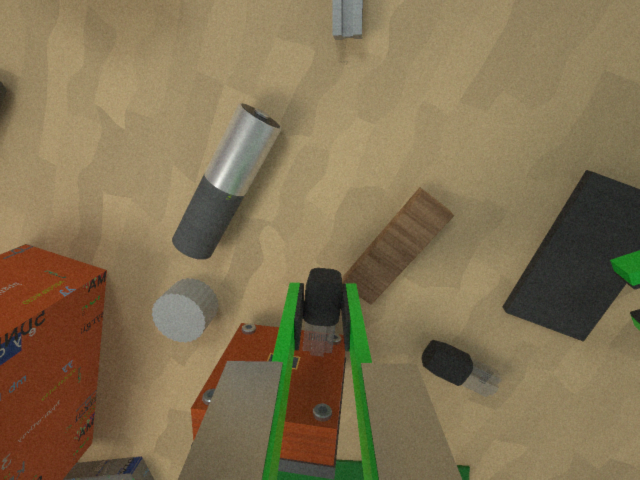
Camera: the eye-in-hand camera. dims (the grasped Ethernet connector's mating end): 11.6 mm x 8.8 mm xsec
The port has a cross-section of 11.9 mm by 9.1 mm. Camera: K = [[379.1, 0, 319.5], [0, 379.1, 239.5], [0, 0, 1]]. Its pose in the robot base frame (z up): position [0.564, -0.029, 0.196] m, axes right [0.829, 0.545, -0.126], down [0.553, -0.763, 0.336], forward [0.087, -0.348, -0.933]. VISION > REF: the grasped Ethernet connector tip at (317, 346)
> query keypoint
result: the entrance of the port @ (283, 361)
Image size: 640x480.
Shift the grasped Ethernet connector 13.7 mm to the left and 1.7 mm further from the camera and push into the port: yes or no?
No. Swing the grasped Ethernet connector's rear end 2 deg to the left and 4 deg further from the camera, pivoting on its leading end. Roll it 6 deg clockwise, as seen from its rear end. Then make that move, and slide it straight in.
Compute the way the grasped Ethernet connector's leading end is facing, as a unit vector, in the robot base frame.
[0.46, -0.89, -0.06]
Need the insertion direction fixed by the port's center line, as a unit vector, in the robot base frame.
[0.50, -0.86, 0.00]
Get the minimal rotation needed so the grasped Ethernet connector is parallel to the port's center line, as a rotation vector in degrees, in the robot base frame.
[-3, -2, 3]
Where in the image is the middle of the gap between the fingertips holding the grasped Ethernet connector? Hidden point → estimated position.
(322, 296)
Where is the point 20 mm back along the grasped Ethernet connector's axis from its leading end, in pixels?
(322, 305)
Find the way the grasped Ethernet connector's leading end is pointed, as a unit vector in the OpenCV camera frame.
[-0.10, 0.91, 0.41]
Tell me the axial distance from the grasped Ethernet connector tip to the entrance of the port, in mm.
8.7 mm
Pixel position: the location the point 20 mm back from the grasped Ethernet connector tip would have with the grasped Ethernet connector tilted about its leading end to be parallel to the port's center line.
(319, 303)
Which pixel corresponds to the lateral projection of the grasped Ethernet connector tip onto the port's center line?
(283, 343)
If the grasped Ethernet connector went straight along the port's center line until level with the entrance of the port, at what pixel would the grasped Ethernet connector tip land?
(316, 364)
